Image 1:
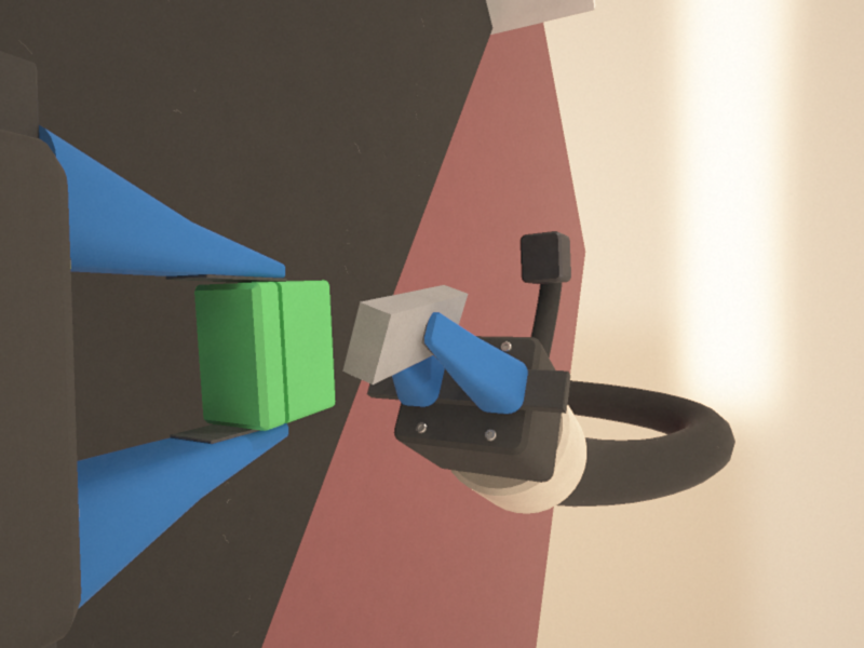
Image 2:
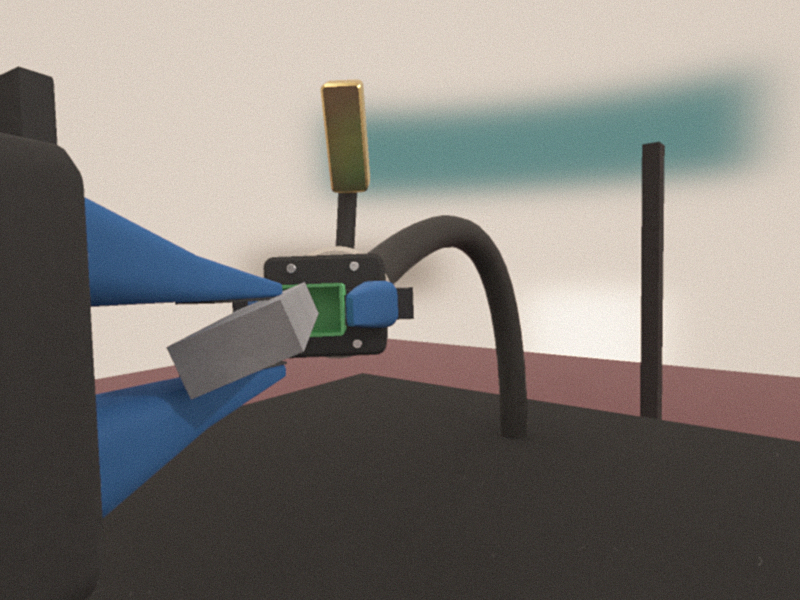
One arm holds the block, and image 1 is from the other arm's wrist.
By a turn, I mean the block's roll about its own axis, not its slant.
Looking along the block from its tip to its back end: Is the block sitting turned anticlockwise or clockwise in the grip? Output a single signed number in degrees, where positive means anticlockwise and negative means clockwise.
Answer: -21

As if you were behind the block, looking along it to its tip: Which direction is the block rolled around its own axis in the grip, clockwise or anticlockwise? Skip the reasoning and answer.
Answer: Anticlockwise

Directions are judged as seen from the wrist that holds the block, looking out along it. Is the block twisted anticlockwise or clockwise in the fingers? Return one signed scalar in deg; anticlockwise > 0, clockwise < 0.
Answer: 21
